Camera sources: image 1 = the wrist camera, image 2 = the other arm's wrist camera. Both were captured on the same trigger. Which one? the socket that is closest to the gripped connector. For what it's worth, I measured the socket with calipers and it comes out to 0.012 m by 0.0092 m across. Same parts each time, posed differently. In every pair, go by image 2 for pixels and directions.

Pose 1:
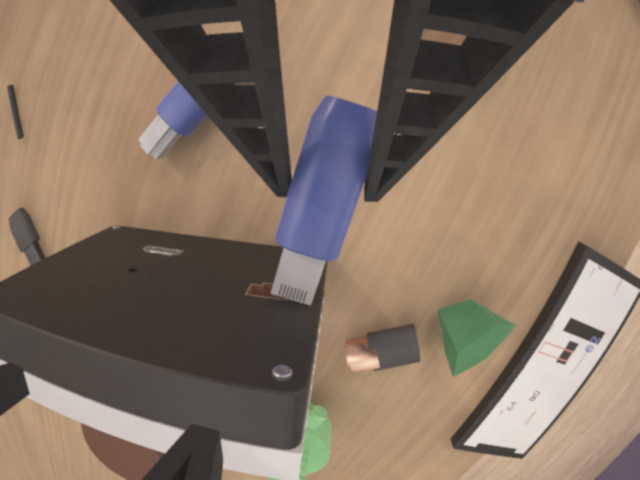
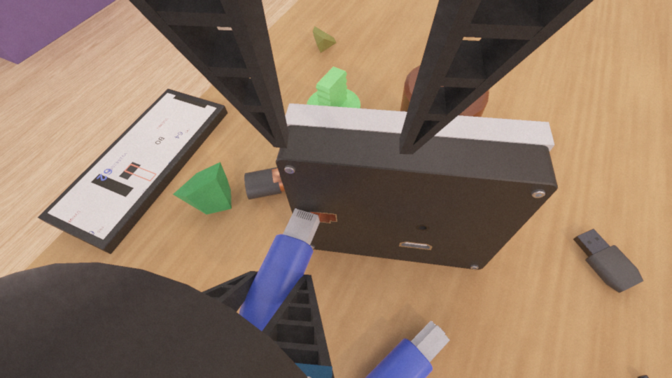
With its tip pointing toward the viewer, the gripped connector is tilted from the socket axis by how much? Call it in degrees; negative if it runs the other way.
3

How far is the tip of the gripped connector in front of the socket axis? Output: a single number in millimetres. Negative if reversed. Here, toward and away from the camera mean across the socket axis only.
1.0

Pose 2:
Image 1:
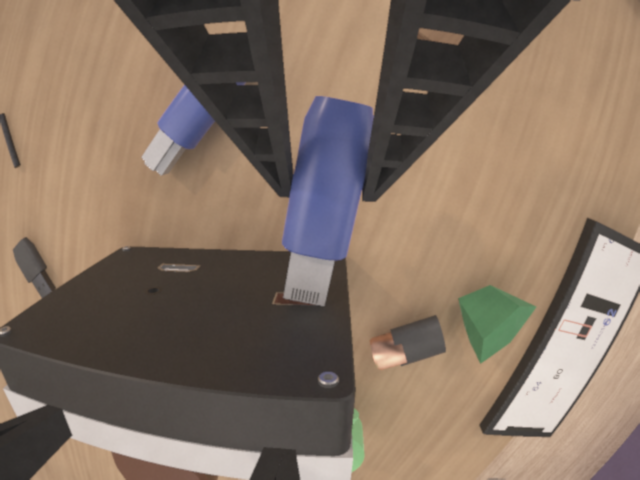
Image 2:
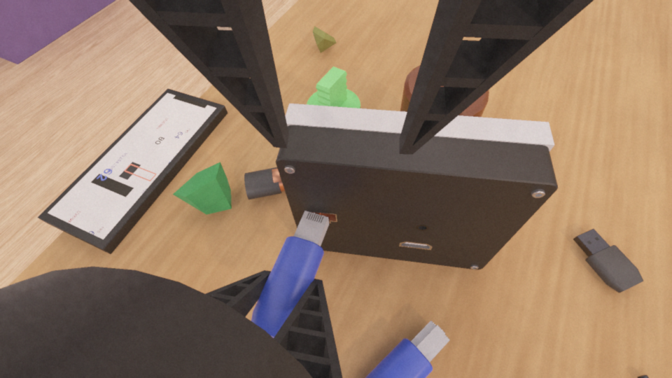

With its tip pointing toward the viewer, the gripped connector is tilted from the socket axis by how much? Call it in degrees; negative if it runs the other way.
1

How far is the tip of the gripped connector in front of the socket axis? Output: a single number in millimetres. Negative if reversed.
0.7

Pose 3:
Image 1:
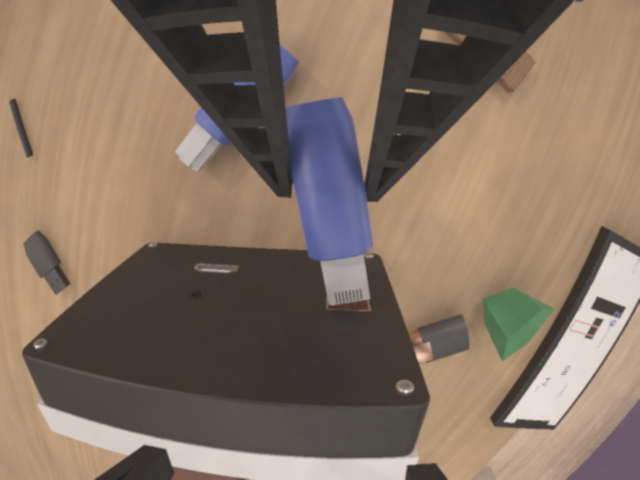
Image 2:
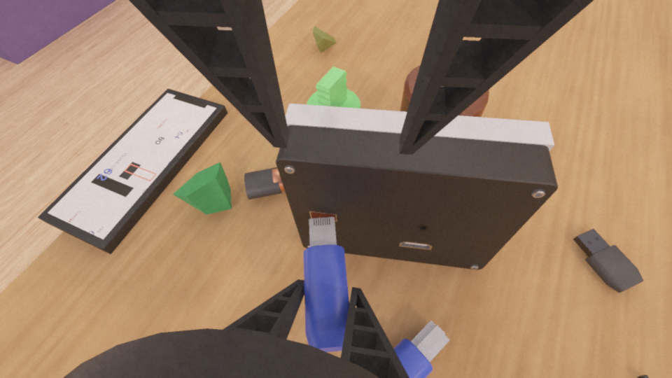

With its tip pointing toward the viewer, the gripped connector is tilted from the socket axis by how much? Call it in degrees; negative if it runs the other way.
-2

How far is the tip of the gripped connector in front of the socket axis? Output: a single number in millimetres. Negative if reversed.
1.6

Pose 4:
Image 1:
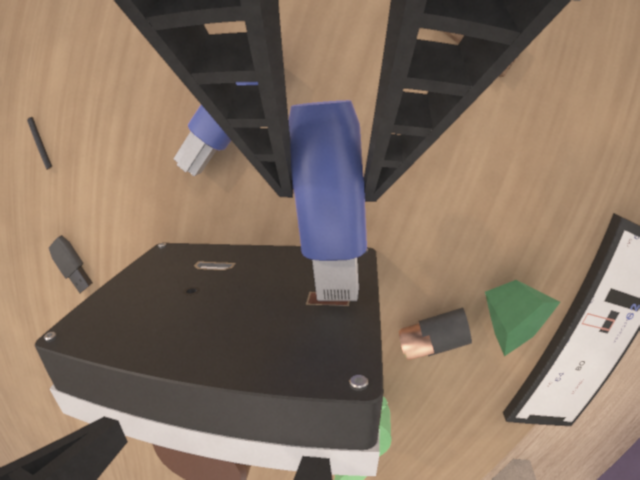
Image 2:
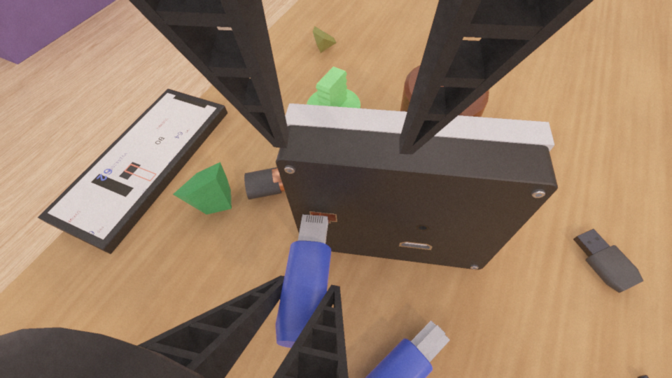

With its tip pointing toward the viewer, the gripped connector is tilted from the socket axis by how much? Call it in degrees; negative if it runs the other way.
-5

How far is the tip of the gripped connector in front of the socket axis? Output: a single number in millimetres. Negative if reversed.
1.5
